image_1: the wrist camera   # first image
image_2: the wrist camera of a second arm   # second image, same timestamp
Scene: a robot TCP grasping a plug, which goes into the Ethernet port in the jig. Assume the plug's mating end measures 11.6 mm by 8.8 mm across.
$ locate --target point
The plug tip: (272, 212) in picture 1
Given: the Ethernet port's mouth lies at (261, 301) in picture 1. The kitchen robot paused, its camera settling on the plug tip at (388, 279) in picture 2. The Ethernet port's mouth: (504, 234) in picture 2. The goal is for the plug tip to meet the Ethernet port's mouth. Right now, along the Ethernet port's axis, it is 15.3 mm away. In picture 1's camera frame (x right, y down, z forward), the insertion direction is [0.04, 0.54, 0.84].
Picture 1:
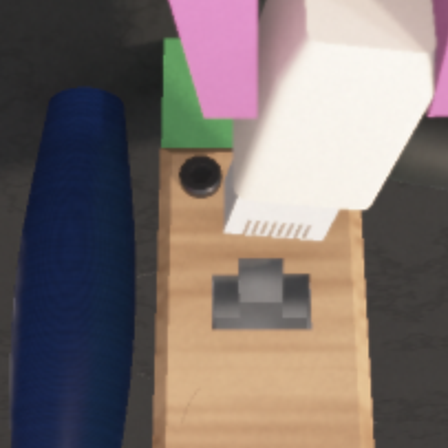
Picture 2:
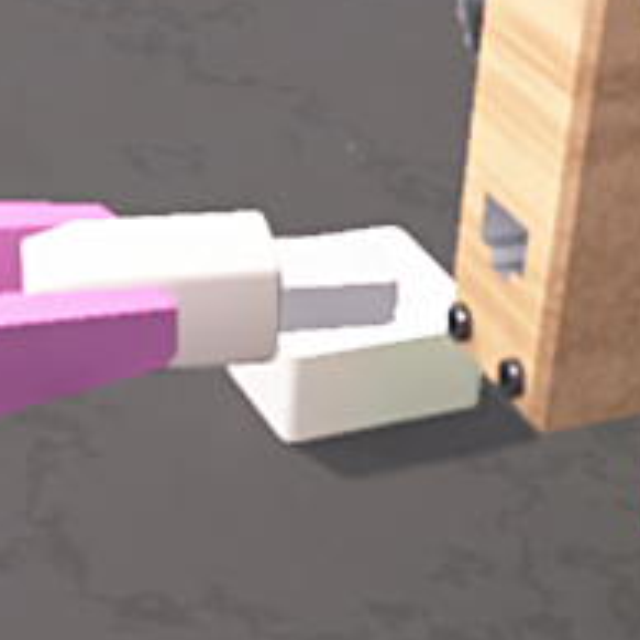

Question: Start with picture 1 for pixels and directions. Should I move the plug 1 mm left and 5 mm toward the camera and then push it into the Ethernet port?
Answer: Not yet. Tilt the plug's back end 11° left and 2° toward the camera, pivoting on its tip. Then make that move, and guide it straight in.
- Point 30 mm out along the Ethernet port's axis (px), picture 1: (261, 195)
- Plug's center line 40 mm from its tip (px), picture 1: (358, 20)
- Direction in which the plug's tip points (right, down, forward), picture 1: [-0.16, 0.56, 0.81]
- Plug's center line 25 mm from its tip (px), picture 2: (188, 292)
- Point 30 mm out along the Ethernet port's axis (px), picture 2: (286, 264)
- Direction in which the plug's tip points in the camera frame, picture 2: [0.94, -0.07, 0.34]
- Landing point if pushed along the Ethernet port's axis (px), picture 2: (494, 264)
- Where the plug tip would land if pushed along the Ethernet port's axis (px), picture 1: (271, 264)
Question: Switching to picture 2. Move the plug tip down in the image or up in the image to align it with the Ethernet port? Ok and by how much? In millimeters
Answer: Up, 4 mm
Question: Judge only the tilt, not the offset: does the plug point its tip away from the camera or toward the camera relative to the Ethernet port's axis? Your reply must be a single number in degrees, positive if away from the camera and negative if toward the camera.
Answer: -11
